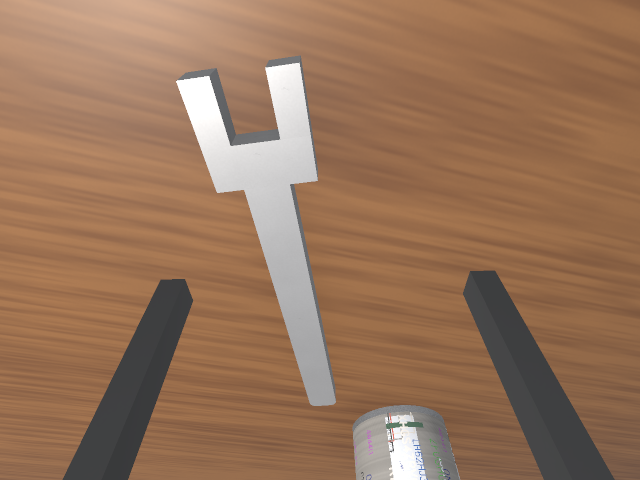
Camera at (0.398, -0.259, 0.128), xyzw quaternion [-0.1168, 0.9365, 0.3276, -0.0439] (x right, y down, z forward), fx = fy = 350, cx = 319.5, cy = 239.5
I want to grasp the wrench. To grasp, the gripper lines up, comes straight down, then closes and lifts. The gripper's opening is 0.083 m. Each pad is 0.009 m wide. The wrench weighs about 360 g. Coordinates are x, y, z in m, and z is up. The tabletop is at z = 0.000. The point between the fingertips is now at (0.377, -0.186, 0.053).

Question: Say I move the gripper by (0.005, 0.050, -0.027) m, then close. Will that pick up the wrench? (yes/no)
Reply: no

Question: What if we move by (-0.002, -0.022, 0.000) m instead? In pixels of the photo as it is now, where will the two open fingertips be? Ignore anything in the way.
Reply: (201, 232) and (514, 223)

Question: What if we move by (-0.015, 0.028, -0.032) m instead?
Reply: (246, 282) and (440, 277)

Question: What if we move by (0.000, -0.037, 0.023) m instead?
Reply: (161, 241) and (604, 228)
